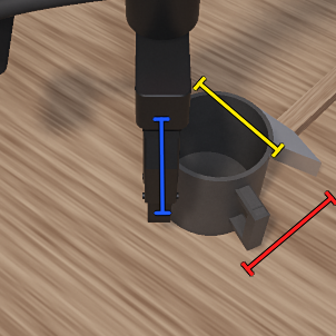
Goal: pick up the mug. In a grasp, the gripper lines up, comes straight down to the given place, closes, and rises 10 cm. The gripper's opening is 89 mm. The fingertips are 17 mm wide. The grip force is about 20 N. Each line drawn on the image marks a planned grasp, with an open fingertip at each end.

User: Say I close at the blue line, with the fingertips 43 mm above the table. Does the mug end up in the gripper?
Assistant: No
